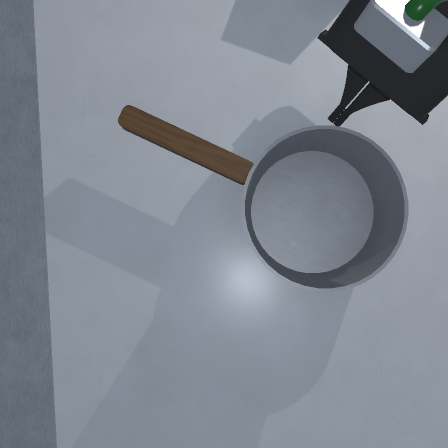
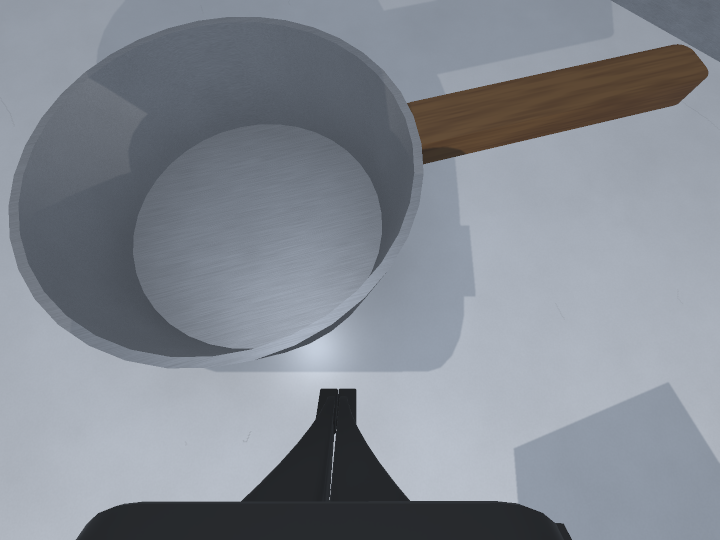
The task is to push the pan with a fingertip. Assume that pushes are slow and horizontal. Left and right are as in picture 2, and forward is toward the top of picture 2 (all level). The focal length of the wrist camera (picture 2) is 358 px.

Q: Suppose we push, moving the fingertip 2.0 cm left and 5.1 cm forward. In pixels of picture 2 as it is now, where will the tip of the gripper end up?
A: [297, 279]

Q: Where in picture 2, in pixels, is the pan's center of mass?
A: [266, 203]

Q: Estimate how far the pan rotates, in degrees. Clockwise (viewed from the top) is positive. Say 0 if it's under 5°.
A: 0
